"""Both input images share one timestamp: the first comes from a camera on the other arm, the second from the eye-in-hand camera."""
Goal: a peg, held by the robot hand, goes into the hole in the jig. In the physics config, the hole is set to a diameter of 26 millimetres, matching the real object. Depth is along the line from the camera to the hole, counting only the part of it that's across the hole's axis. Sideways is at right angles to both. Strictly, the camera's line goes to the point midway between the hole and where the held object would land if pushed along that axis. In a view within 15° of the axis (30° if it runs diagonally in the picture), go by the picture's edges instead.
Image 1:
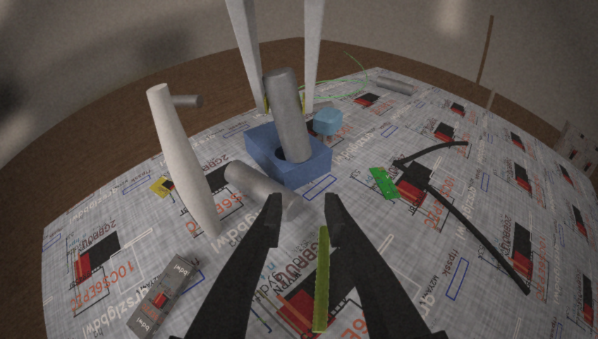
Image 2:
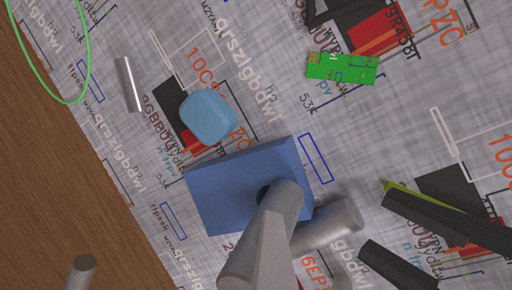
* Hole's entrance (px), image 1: (287, 152)
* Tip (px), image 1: (298, 155)
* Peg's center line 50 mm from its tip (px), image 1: (286, 107)
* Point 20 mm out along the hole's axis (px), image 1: (286, 135)
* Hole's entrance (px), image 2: (272, 201)
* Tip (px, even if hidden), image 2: (286, 193)
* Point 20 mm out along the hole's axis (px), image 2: (265, 214)
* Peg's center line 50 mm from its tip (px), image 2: (263, 244)
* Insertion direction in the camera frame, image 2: [0.31, -0.25, 0.92]
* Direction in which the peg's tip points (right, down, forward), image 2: [0.36, -0.41, 0.84]
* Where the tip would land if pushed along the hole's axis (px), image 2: (287, 192)
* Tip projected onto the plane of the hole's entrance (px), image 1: (298, 157)
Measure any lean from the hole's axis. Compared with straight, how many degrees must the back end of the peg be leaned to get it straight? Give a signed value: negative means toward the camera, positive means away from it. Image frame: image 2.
-11°
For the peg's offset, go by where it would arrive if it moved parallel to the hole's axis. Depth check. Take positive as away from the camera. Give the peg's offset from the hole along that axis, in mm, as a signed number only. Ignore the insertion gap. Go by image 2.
-12.3
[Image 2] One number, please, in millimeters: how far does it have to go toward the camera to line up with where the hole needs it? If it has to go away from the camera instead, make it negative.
-12.3 mm
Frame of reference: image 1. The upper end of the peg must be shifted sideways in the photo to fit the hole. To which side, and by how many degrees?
Right, 11°
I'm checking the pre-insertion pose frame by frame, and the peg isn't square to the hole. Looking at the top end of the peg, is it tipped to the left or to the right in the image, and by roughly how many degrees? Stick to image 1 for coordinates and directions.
To the left, about 11°
